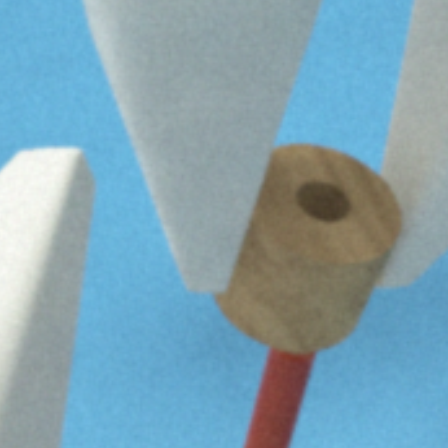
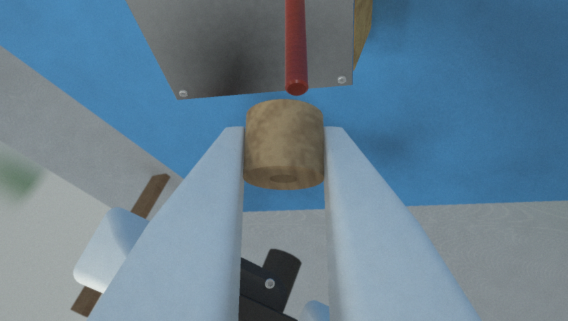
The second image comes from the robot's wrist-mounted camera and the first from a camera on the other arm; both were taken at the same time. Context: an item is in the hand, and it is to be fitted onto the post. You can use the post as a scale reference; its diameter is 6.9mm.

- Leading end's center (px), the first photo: (287, 292)
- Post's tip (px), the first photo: (294, 343)
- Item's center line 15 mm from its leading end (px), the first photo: (316, 219)
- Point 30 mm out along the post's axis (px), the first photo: (342, 167)
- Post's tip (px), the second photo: (296, 89)
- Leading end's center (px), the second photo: (284, 116)
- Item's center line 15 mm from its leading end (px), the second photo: (283, 167)
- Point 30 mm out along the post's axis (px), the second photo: (298, 177)
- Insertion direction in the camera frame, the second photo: [0.00, -0.84, 0.54]
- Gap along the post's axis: 9.8 mm
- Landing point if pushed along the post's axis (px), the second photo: (284, 90)
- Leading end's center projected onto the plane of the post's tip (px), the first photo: (273, 346)

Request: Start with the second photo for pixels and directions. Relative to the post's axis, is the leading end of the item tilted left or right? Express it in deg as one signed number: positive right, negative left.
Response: 1

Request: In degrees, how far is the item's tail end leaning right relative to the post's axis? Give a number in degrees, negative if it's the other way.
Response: -1

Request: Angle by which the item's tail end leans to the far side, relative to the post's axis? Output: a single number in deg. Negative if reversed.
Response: 13

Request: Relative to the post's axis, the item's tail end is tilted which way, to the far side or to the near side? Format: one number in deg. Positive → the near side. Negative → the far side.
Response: -13

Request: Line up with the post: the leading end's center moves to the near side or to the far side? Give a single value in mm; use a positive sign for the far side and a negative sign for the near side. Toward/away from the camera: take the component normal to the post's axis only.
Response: -0.5

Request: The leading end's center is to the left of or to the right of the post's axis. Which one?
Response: Left

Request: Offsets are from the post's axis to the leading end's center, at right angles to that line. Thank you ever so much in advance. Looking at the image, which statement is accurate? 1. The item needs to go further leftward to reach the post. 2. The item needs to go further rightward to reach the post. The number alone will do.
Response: 2

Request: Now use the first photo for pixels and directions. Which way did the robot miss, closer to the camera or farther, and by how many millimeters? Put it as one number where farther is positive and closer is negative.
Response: -2.2 mm

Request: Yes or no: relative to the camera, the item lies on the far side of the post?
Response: No

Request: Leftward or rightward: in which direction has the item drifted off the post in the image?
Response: Leftward

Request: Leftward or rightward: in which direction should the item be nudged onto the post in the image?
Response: Rightward
